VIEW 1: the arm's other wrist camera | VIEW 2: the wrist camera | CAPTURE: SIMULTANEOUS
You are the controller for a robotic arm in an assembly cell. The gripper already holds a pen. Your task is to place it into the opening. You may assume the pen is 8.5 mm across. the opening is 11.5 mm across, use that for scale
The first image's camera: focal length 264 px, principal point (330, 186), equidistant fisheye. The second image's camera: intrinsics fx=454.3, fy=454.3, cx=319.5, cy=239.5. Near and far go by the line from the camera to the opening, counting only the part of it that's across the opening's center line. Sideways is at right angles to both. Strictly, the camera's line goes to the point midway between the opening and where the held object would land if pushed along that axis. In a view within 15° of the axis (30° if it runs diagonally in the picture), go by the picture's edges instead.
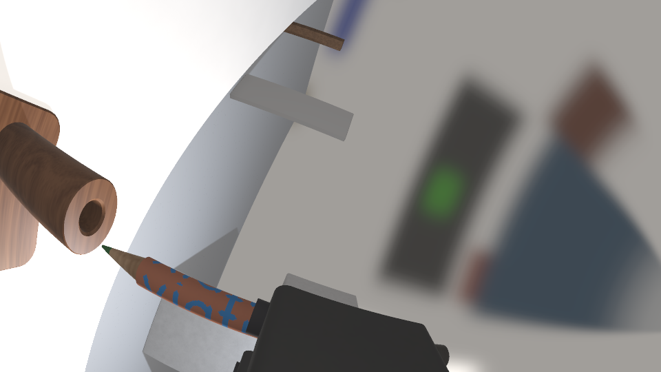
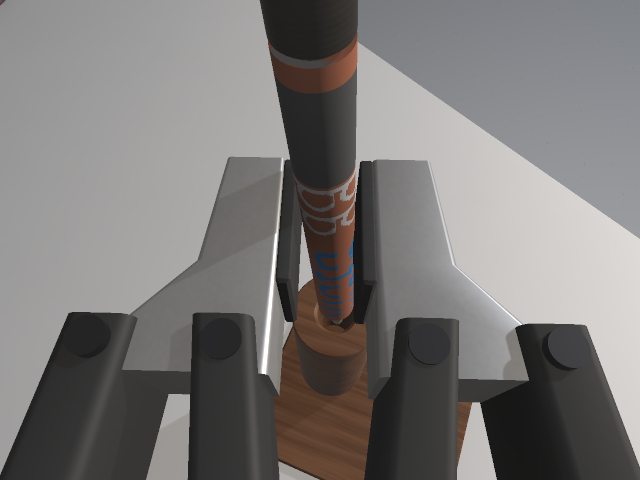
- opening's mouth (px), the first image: (92, 217)
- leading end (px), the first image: (102, 246)
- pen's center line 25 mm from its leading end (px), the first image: (169, 284)
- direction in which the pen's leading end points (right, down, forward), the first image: [-0.95, -0.32, -0.06]
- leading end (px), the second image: (337, 323)
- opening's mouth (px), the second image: (335, 312)
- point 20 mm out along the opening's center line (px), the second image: (337, 288)
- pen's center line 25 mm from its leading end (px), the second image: (334, 291)
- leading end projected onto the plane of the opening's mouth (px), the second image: (336, 336)
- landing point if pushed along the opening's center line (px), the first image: (76, 227)
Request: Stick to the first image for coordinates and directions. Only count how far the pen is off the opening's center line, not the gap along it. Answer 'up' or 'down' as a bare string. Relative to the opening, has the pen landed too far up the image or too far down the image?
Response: down
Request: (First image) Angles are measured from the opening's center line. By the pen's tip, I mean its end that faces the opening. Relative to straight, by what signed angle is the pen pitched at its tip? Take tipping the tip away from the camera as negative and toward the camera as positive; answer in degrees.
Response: -3°
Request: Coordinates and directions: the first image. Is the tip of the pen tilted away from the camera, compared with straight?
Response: Yes
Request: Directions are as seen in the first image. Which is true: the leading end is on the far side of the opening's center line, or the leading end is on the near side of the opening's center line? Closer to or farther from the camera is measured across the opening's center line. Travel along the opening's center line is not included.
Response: near side
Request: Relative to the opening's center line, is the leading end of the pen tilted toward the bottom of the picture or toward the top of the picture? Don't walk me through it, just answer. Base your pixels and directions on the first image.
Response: down
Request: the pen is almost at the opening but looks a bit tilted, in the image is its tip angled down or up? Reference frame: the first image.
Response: its tip is angled down.
